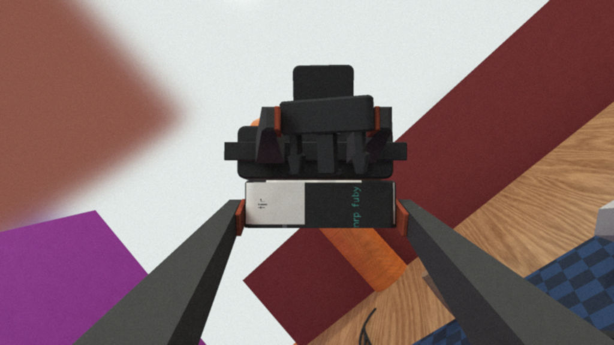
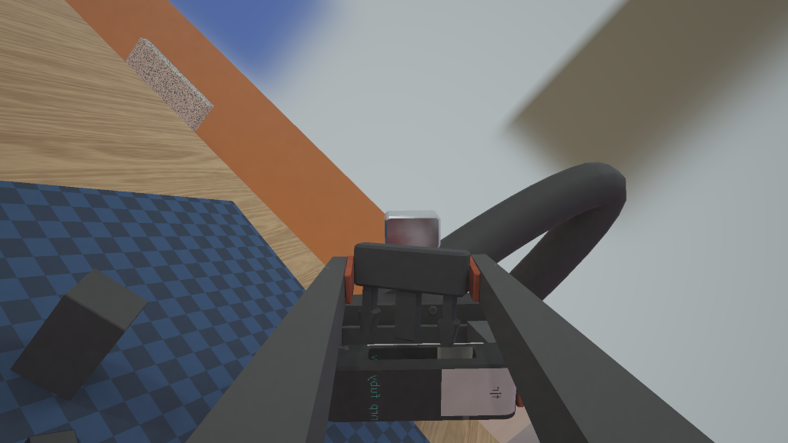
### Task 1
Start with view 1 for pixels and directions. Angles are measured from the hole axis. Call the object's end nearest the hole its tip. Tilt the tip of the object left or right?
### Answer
Left
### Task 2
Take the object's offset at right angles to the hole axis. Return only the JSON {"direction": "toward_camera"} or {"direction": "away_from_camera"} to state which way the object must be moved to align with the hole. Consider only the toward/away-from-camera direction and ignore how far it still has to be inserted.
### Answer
{"direction": "away_from_camera"}
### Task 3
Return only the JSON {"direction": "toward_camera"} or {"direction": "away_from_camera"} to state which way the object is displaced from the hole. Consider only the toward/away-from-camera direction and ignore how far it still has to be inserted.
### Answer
{"direction": "toward_camera"}
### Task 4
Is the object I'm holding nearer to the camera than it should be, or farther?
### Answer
It's nearer than it should be.
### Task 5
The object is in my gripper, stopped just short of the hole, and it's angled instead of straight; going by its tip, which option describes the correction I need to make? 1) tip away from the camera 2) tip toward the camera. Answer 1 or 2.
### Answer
2
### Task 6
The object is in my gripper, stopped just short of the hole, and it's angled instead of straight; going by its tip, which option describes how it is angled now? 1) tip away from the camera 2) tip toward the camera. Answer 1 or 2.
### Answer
1
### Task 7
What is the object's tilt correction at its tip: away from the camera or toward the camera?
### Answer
The tip needs 11° toward the camera.
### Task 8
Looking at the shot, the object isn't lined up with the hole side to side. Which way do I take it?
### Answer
Left
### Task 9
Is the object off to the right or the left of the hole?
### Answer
It's off to the right.
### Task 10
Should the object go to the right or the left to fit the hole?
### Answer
It should go to the left.
